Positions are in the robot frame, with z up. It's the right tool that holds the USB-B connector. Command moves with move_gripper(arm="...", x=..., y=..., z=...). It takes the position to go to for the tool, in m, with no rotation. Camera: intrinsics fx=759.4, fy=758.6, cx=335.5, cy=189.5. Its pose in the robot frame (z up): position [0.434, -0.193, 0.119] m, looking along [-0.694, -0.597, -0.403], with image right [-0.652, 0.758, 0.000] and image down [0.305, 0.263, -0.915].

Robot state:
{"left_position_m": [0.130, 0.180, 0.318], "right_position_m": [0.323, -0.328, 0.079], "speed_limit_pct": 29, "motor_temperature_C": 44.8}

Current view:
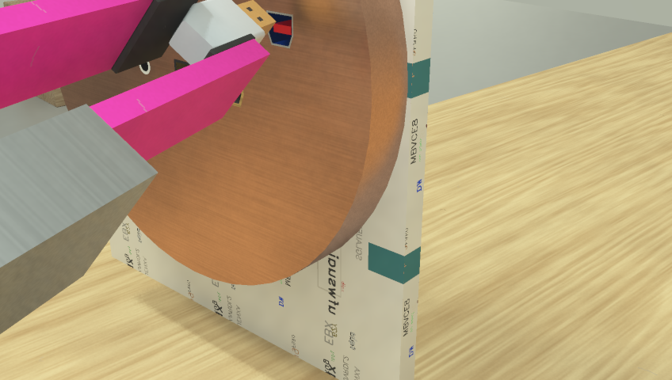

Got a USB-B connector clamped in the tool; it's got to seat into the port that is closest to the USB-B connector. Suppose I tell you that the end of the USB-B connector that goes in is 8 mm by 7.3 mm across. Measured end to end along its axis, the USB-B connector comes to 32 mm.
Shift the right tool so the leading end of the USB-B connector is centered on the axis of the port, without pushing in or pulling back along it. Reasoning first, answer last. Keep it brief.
Now at [0.323, -0.328, 0.079]
Move by [0.000, 0.000, -0.003]
x: 0.323 + 0.000 = 0.323
y: -0.328 + 0.000 = -0.328
z: 0.079 - 0.003 = 0.076
Final answer: move_gripper(arm="right", x=0.323, y=-0.328, z=0.076)
